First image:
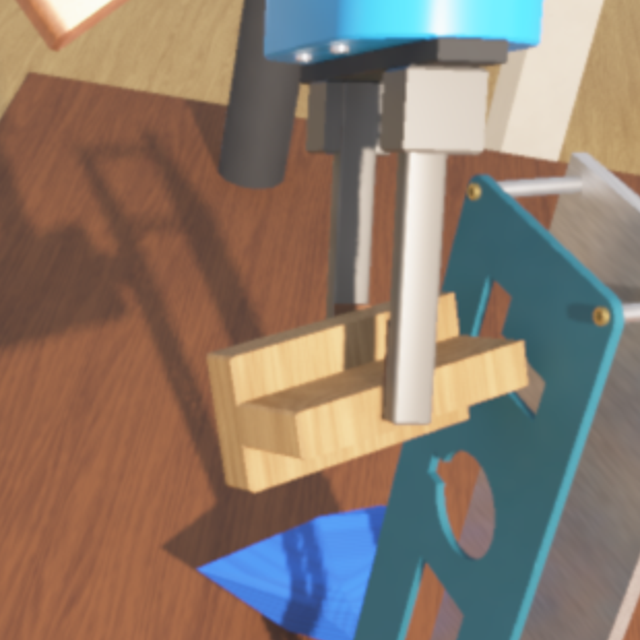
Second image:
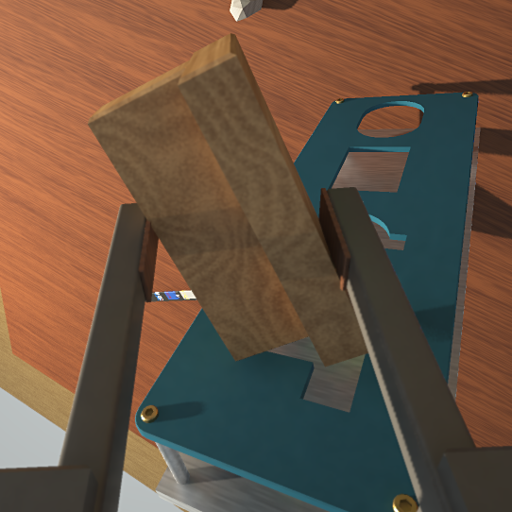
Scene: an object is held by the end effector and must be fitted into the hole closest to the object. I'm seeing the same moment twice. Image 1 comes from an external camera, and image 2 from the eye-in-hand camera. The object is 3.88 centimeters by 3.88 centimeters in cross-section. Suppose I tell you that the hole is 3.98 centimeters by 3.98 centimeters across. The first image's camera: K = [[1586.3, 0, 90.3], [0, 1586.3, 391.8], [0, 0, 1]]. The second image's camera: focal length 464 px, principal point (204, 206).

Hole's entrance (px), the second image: (301, 340)

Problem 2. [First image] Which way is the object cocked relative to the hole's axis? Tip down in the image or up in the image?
Up

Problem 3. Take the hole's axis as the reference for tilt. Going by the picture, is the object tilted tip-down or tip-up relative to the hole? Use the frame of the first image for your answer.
tip-up
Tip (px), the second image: (294, 328)
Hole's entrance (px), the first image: (505, 364)

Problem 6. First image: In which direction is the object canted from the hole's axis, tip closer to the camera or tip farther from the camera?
Farther

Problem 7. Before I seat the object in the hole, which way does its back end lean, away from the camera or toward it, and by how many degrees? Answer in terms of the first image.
Toward the camera, by 12 degrees.
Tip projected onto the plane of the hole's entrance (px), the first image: (507, 354)

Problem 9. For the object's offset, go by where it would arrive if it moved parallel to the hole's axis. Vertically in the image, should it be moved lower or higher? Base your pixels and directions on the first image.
Lower

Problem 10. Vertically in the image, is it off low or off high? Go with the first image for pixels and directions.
High

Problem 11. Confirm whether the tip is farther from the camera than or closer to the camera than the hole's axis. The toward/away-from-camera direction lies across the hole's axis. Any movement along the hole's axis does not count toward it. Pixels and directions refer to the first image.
Closer

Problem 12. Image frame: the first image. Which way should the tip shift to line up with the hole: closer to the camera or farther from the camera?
Farther
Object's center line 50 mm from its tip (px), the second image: (222, 193)
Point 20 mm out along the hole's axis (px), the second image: (291, 295)
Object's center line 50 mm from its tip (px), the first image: (350, 398)

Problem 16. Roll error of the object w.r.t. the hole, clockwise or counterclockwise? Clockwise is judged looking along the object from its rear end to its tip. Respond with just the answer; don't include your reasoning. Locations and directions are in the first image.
Counterclockwise

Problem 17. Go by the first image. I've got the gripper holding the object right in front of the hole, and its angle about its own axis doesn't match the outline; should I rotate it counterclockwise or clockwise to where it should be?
Rotate it 27° clockwise.
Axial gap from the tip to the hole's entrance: 0.010 m
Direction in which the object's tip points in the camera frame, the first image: [0.84, -0.24, 0.48]
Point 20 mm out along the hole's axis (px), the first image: (446, 370)
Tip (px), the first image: (479, 357)
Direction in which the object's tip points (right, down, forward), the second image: [0.45, 0.81, 0.37]
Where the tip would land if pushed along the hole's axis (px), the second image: (298, 349)

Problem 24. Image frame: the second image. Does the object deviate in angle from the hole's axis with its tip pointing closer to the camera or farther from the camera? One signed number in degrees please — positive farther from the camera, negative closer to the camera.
-7

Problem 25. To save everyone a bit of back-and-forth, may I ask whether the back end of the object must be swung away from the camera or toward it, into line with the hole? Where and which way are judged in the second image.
Toward

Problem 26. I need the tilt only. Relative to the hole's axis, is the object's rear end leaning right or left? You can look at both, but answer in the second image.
Left

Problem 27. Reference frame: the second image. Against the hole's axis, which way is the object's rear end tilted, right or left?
Left
